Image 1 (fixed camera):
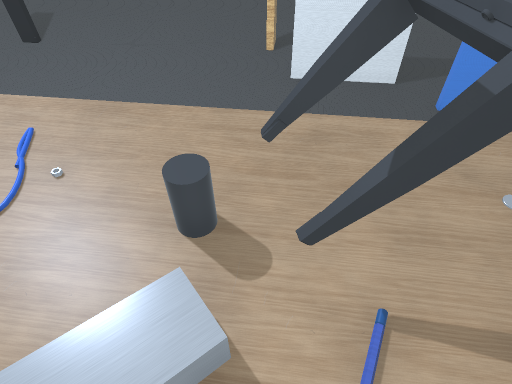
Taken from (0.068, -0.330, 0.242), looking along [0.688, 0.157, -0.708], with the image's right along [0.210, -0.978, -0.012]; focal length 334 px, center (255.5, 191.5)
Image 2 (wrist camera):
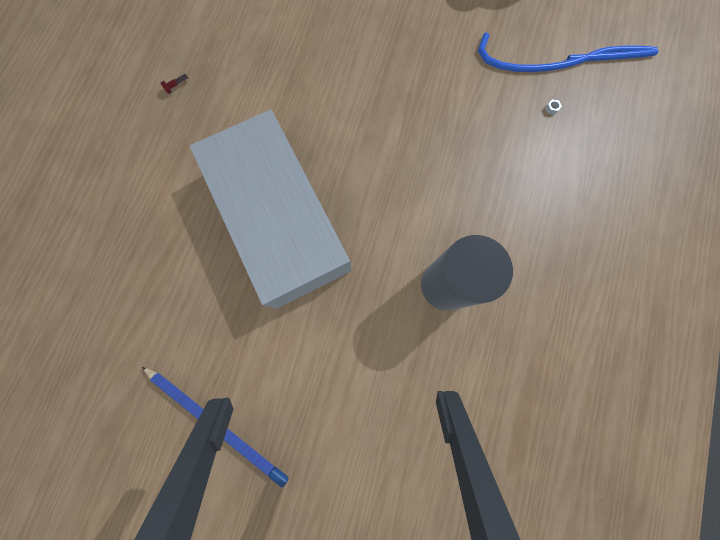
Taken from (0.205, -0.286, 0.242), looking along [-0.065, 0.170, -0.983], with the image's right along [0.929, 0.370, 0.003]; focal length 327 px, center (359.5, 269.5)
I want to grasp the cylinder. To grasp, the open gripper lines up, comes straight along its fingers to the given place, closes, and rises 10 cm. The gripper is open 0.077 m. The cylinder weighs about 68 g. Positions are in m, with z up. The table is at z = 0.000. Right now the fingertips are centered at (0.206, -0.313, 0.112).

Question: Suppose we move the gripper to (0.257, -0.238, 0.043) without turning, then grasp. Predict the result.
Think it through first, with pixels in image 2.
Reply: Open fingertips: (403, 291) and (527, 287)
Their height above the table: 0.043 m
Way in: clear.
The fingers overlap it by 0.018 m from their tips.
Width at the pads: 0.035 m
Once gripped, the pads press on it about 20° from head-on.
Weight: about 68 g
Center of mass: (459, 278)
The pads can hold that.
Answer: It's held firmly, and lifts cleanly.
